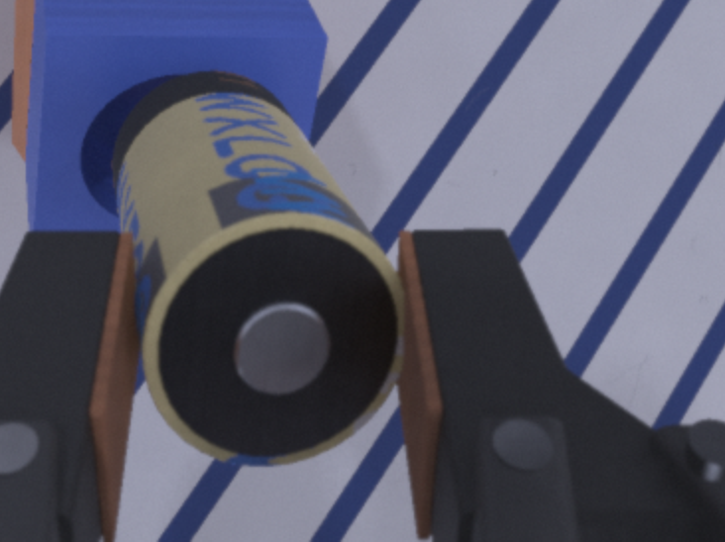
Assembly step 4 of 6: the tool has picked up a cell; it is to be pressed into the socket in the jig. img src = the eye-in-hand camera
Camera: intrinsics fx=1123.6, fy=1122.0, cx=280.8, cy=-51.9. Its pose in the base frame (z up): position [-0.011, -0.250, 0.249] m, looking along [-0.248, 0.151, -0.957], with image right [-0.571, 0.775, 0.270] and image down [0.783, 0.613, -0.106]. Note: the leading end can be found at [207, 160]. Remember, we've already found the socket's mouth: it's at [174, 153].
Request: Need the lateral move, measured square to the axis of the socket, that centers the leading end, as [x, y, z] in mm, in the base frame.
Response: [3.8, -1.6, -1.3]
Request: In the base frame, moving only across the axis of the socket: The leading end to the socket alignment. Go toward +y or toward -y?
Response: -y
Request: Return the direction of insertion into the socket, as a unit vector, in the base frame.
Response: [-0.43, -0.31, -0.85]
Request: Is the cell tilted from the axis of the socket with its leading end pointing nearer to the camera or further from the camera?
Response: Further
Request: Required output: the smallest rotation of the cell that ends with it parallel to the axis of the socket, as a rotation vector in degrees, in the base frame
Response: [-12, 11, 2]
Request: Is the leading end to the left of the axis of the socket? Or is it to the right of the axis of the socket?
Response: Right
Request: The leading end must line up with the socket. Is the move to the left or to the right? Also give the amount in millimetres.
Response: Left, 4.1 mm
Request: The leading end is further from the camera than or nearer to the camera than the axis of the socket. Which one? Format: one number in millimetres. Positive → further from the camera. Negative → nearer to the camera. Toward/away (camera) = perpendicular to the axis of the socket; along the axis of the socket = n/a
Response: -1.3
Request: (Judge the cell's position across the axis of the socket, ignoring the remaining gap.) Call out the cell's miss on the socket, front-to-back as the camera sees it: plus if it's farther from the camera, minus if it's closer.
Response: -1.3 mm
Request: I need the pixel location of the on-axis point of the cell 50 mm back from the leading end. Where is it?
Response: [280, 344]
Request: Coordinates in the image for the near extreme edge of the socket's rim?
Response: [153, 78]
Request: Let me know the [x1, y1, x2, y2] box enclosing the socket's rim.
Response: [80, 74, 265, 226]
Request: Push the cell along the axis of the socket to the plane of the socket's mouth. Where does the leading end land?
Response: [200, 138]
